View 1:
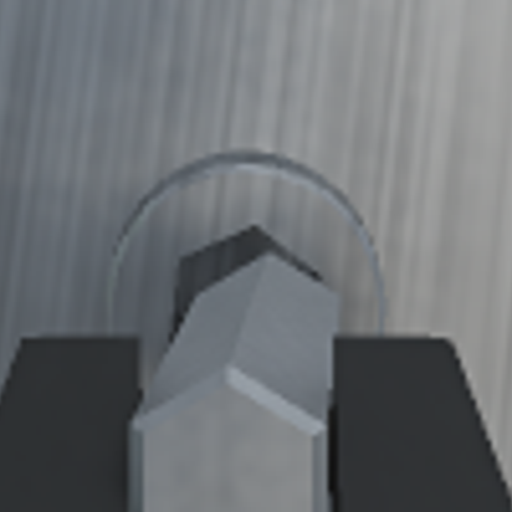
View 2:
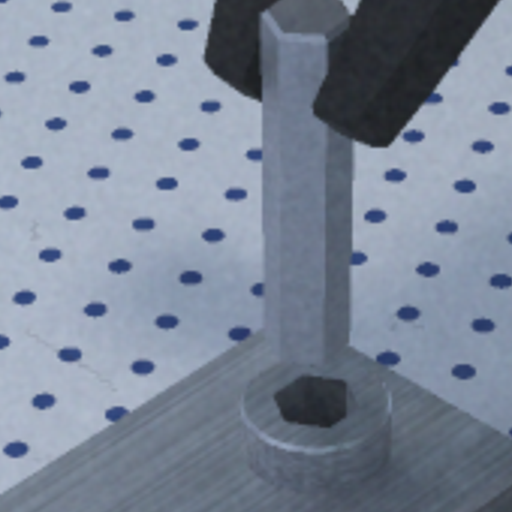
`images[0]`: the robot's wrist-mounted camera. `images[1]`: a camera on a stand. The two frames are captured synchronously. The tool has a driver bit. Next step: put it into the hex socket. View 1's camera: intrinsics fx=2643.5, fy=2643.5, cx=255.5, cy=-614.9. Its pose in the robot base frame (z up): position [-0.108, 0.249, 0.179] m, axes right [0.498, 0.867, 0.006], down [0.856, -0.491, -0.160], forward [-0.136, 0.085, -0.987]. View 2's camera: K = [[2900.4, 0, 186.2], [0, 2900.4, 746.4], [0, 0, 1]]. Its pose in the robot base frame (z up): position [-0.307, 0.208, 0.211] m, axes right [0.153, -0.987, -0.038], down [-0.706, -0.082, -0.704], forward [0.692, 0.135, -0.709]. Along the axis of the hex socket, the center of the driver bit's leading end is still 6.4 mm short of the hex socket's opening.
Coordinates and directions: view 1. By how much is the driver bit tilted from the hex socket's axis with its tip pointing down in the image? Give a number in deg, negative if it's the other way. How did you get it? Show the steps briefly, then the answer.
Tip at (269, 337)
30 mm back along its center line: (238, 448)
If it were straight, that would be at (277, 486)
The difference has a component of 38.0 px up in the image
At about 26.8 px/mm, that's 38.0 / 26.8 = 1.4 mm
Its back end leans asin(1.4 / 30) = 3° that way, so its tip points down in the image
=> 3
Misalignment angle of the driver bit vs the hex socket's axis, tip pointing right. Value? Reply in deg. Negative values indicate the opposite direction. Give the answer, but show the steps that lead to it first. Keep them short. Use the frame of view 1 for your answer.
Tip at (269, 337)
30 mm back along its center line: (238, 448)
If it were straight, that would be at (277, 486)
The difference has a component of 39.3 px left
At about 25.46 px/mm, that's 39.3 / 25.46 = 1.5 mm
Its back end leans asin(1.5 / 30) = 3° that way, so its tip points right
=> 3
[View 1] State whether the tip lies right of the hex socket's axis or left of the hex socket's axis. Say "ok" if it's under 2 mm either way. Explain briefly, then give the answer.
Tip at (269, 337), hex socket at (245, 310)
Gap along the axis ≈ 6.4 mm
Pushed straight in, it lands at (267, 313)
Its miss has a component of 22.5 px right
Scale that way ≈ 18.93 px/mm
Offset = 22.5 / 18.93 = 1.2 mm
=> ok
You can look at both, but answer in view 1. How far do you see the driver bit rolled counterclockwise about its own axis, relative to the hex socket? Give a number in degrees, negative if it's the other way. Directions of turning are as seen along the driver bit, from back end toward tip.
7
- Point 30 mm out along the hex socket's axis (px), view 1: (247, 443)
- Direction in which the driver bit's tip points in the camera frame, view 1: [0.05, 0.21, 0.98]
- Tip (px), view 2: (306, 343)
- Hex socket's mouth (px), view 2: (315, 401)
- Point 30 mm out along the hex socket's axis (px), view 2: (313, 139)
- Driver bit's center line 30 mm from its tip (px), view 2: (308, 86)
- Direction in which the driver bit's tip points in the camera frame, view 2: [0.03, 0.65, 0.76]
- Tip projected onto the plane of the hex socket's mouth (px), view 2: (307, 395)
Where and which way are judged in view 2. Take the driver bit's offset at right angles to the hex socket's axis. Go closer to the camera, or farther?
Closer.
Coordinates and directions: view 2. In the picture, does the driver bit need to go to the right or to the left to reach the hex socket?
It needs to go to the right.
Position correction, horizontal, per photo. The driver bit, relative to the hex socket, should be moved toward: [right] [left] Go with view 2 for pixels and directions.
Right
